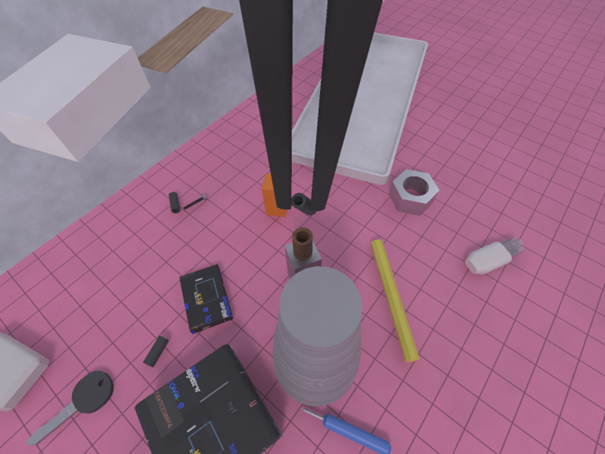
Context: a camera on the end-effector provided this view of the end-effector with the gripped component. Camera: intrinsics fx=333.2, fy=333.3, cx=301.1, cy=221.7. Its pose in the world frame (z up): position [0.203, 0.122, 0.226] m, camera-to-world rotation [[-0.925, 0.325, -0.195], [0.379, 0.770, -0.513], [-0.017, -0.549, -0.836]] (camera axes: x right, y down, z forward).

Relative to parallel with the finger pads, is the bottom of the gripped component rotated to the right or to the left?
right

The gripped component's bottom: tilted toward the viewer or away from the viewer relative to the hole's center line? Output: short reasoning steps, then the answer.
Bottom at (310, 208)
10 mm back along its center line: (304, 204)
If it were straight, that would be at (310, 195)
The difference has a component of 6.5 px toward the viewer
At about 1.7 px/mm, that's 6.5 / 1.7 = 3.8 mm
Its upper end leans asin(3.8 / 10) = 22° that way, so its bottom points away from the viewer
=> away

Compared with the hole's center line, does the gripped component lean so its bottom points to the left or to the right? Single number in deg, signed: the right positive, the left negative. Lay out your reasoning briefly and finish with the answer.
Bottom at (310, 208)
10 mm back along its center line: (304, 204)
If it were straight, that would be at (310, 195)
The difference has a component of 6.8 px to the left
At about 2.13 px/mm, that's 6.8 / 2.13 = 3.2 mm
Its upper end leans asin(3.2 / 10) = 19° that way, so its bottom points to the right
=> 19

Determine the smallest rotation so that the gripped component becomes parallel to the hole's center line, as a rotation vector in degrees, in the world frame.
[14, -27, 0]

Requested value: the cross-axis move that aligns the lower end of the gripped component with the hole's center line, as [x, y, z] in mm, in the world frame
[3.7, -3.0, 0.0]

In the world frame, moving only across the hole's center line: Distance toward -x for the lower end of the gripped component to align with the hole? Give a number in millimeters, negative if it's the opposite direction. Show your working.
Move to the right ≈ -4.6 mm, along [-0.93, 0.38, 0.00]
Move away from the viewer ≈ 1.4 mm, along [-0.38, -0.93, 0.00]
x: -4.6 × -0.93 + 1.4 × -0.38 = 3.7 mm
=> -3.7

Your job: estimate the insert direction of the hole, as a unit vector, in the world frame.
[0.00, 0.00, -1.00]

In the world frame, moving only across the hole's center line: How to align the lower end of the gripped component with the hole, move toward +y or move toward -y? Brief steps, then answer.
Move to the right ≈ -4.6 mm, along [-0.93, 0.38, 0.00]
Move away from the viewer ≈ 1.4 mm, along [-0.38, -0.93, 0.00]
y: -4.6 × 0.38 + 1.4 × -0.93 = -3.0 mm
=> -y

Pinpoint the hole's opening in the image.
(302, 236)

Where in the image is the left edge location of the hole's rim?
(295, 236)

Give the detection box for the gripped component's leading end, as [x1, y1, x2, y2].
[303, 201, 317, 215]

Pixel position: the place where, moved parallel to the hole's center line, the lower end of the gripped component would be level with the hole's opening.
(310, 238)

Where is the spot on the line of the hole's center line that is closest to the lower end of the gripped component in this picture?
(301, 206)
